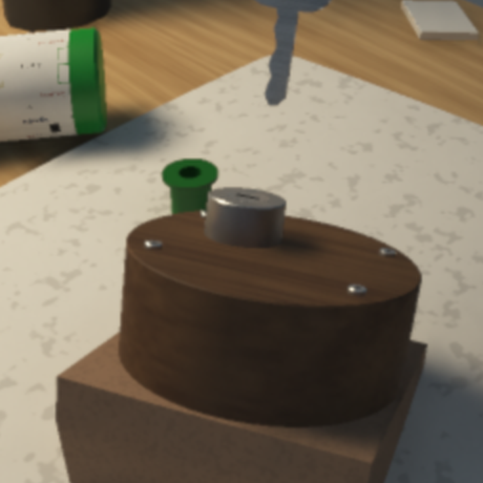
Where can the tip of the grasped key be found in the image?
(272, 105)

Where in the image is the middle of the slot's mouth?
(247, 196)

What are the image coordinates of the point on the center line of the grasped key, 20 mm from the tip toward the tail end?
(282, 40)

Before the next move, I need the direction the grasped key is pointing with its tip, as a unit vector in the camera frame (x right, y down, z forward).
[-0.14, 0.91, 0.39]

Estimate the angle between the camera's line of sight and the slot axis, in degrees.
76

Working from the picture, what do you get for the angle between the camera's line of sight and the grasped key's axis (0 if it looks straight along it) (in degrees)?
82

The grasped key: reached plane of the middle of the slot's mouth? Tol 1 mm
no

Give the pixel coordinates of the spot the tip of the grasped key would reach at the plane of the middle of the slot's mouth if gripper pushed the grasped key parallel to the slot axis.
(260, 197)
